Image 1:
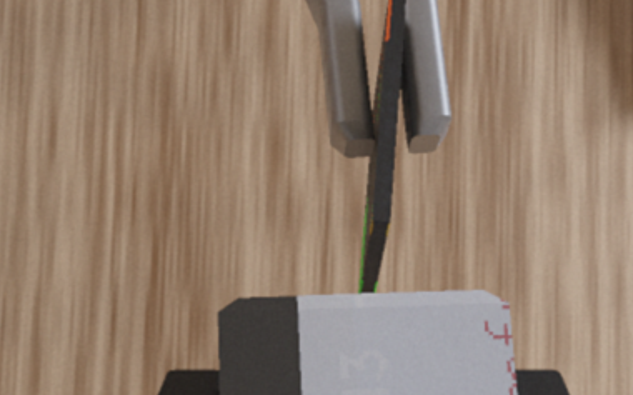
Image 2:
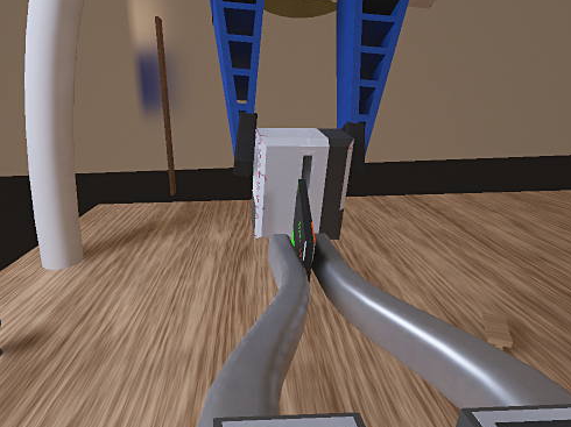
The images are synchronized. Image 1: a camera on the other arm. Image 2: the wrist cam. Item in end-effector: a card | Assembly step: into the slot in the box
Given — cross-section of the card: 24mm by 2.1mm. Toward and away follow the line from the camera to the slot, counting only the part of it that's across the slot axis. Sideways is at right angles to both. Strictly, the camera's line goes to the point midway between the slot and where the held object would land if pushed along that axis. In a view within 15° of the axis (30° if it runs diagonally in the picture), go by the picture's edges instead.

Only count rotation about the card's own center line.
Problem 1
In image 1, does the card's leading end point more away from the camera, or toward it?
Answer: Toward
